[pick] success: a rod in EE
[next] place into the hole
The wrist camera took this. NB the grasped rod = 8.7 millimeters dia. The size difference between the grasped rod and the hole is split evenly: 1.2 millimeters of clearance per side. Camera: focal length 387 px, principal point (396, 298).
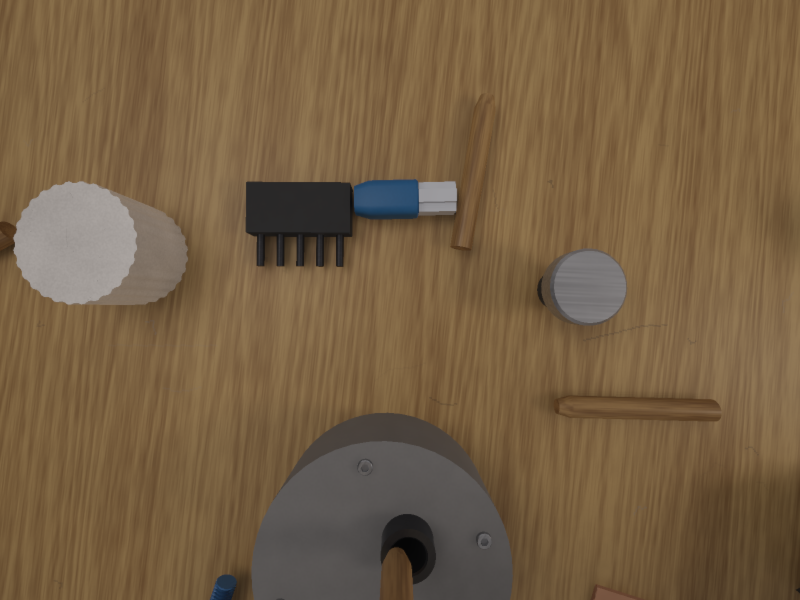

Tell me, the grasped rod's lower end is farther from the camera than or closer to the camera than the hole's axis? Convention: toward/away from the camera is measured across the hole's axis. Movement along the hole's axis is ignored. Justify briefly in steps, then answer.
Tip at (396, 557), hole at (408, 556)
Gap along the axis ≈ 1.4 mm
Pushed straight in, it lands at (396, 554)
Its miss has a component of 2.9 px closer to the camera
Scale that way ≈ 3.34 px/mm
Offset = 2.9 / 3.34 = 0.9 mm
So: closer
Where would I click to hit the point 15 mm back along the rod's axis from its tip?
(396, 594)
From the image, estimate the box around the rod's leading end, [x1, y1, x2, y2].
[386, 547, 406, 567]
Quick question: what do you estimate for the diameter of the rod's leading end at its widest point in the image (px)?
20 px
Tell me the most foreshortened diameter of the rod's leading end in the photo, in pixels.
19 px
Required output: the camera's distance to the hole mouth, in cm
14.1 cm
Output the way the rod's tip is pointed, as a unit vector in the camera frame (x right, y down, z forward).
[0.00, 0.02, 1.00]
